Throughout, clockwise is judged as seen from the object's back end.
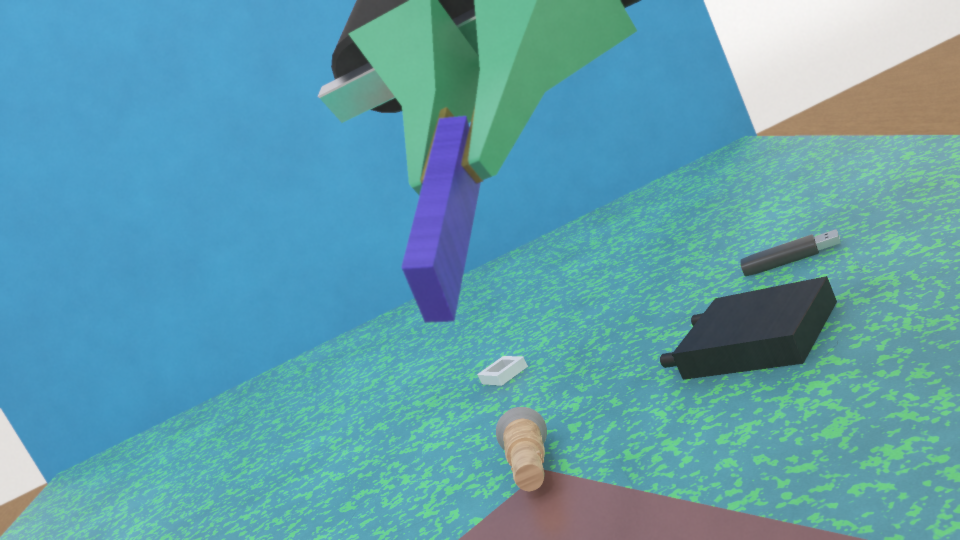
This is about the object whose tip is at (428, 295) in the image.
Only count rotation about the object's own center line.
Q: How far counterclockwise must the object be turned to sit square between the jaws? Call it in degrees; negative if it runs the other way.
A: -21
